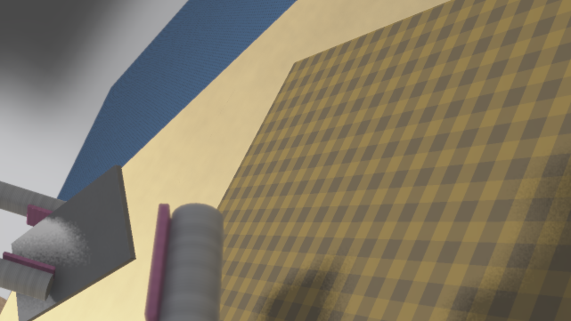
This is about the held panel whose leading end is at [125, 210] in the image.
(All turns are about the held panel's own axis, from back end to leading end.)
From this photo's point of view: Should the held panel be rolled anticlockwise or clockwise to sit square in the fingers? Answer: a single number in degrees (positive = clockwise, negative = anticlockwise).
30.6
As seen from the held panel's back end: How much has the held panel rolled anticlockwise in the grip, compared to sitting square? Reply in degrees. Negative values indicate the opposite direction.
-30.6
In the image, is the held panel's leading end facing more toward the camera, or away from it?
Toward
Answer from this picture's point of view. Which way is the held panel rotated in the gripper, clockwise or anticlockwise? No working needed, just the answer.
Anticlockwise
